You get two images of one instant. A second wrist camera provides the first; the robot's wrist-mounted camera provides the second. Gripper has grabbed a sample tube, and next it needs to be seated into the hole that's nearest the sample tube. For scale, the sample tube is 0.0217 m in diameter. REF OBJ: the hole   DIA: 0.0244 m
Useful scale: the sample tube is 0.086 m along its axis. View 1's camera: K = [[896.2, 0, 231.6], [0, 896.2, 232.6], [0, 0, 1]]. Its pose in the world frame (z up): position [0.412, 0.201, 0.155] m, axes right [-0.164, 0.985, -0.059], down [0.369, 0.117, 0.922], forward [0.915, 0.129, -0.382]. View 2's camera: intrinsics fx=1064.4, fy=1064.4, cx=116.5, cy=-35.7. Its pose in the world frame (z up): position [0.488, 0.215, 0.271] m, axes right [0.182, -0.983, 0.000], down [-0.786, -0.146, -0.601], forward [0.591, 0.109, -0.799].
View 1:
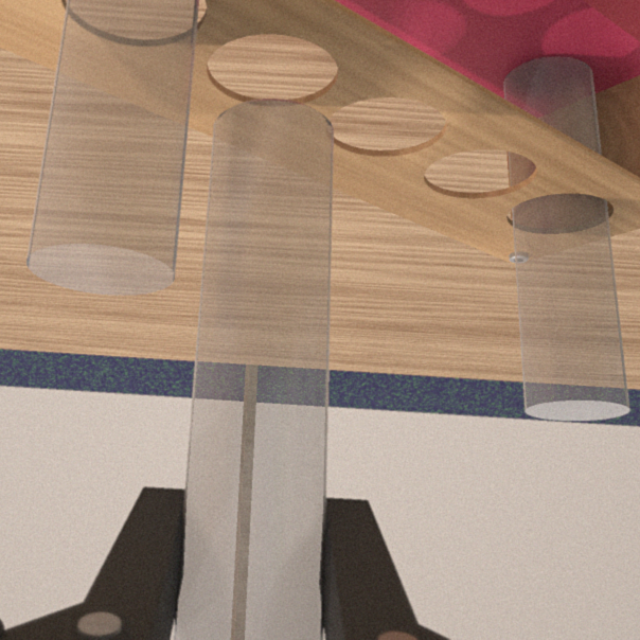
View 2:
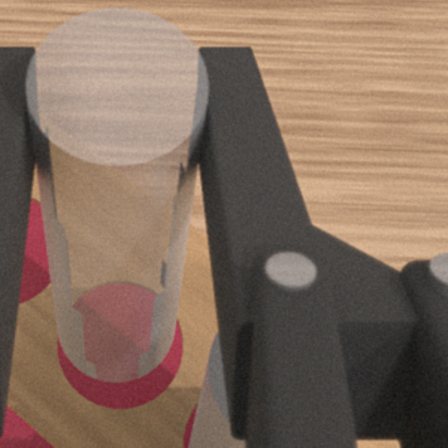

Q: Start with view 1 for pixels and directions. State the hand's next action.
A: It's lined up and straight, so push it straight in.
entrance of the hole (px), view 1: (272, 73)
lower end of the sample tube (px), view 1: (273, 126)
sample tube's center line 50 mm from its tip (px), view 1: (260, 401)
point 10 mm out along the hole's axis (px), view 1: (269, 120)
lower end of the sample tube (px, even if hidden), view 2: (116, 323)
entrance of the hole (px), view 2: (120, 342)
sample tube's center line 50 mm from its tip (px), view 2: (116, 209)
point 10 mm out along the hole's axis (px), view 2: (120, 325)
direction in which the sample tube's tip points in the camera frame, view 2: [0.00, 0.60, 0.80]
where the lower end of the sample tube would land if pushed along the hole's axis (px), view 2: (116, 342)
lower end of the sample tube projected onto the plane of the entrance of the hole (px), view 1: (276, 73)
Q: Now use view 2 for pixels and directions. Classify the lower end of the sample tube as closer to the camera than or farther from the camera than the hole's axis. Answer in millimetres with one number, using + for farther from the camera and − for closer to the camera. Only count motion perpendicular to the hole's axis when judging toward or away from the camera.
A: 0.0
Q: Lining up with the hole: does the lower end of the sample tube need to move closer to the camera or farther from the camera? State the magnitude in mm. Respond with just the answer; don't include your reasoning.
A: 0.0 mm
